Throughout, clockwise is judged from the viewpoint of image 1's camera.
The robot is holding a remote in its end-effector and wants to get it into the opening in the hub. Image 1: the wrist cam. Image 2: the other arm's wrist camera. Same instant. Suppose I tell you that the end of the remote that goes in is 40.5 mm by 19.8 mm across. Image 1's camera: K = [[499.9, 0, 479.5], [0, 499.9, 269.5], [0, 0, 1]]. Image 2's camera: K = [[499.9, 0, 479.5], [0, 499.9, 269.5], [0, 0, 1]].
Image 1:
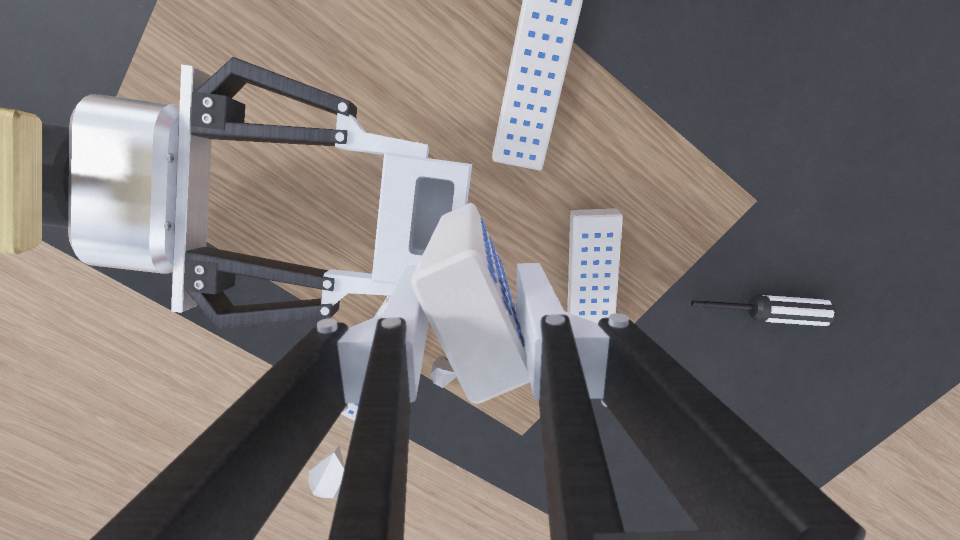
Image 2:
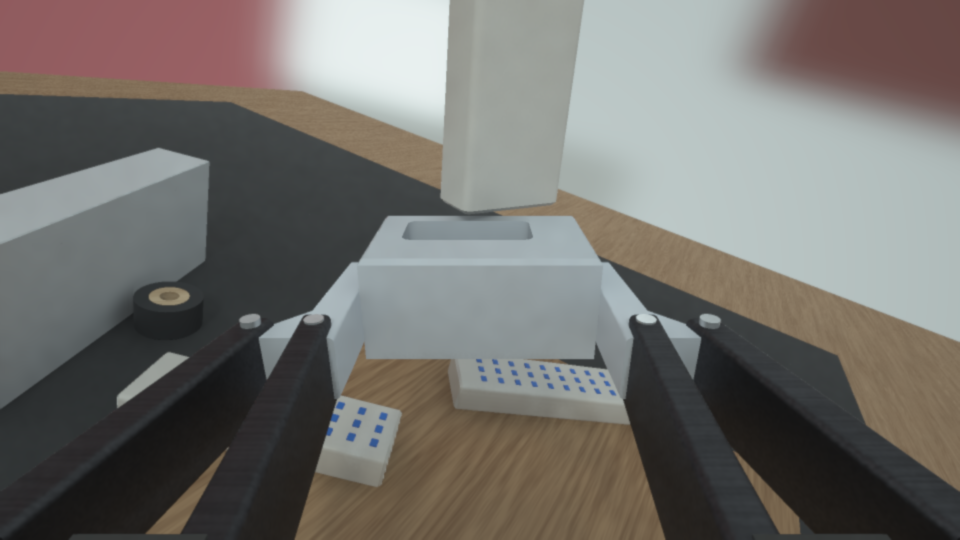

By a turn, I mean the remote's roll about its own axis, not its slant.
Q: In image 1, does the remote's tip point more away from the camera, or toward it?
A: away

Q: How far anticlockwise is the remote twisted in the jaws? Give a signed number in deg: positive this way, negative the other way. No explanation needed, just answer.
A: 24

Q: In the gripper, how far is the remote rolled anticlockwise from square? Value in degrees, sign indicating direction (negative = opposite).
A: 24
